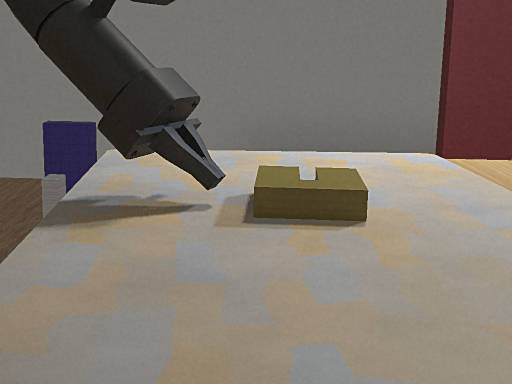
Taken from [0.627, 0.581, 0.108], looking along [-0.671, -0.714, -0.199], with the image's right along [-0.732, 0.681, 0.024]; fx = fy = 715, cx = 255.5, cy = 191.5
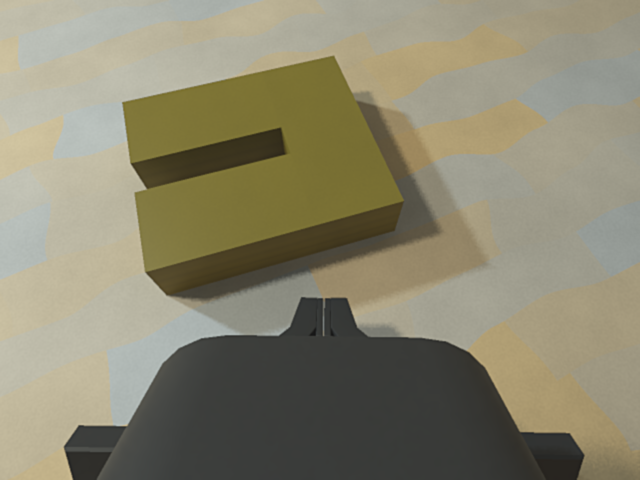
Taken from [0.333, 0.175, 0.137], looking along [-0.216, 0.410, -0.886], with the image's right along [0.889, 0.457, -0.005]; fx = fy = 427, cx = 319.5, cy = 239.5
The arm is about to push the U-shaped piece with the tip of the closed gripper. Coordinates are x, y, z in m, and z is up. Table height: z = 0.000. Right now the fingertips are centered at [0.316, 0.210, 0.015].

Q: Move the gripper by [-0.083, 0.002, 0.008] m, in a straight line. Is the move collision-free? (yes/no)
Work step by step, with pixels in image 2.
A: Path of the gripper's tip: [323, 315] to [97, 187]
Height above the table: 0.015 m to 0.023 m
After 0.033 m, a finger hits the U-shaped piece at [207, 254].
Answer: no

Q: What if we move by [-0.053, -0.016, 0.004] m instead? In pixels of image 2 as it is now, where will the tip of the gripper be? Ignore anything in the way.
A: [144, 278]
